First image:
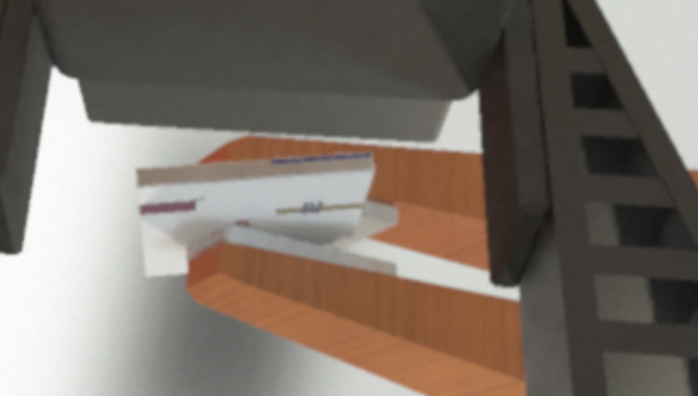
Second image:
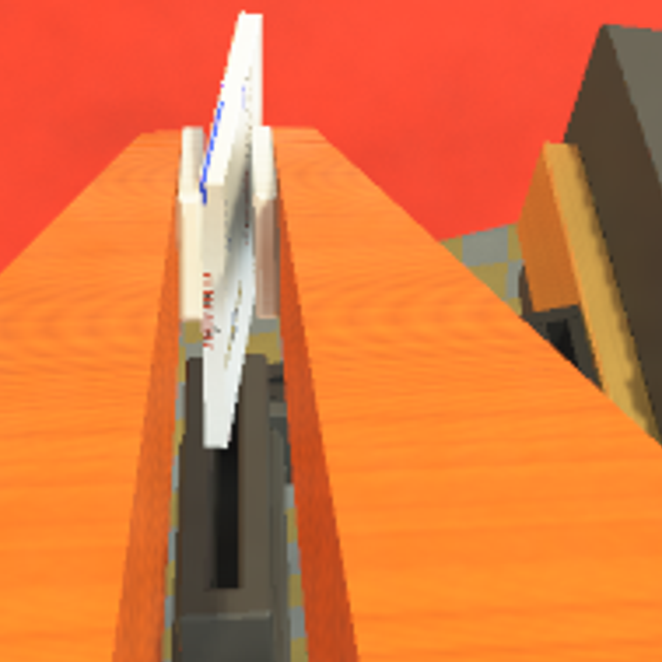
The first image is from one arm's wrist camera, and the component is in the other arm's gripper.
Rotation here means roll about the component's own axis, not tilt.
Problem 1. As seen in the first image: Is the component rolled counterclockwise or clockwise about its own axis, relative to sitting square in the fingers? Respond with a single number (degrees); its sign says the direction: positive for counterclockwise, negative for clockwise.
9.3
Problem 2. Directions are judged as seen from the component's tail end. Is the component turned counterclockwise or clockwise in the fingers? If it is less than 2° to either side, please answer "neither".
clockwise
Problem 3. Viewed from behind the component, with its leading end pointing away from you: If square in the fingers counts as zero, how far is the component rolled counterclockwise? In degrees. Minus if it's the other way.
-9.3
